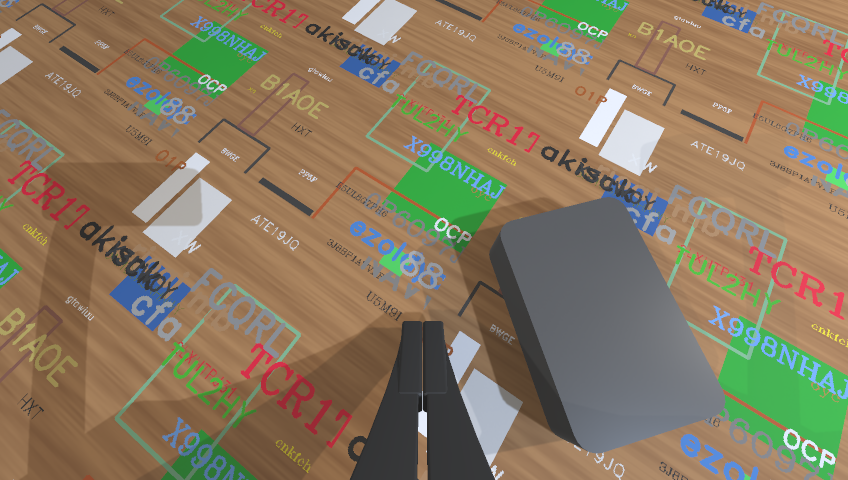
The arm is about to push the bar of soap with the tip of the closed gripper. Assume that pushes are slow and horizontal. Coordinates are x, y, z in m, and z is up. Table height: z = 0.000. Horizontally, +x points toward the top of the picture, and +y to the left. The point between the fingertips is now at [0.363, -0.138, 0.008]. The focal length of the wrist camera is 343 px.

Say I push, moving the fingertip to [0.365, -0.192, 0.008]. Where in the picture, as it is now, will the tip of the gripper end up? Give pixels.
[556, 322]

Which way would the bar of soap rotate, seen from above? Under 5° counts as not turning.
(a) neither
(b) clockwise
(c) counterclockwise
a
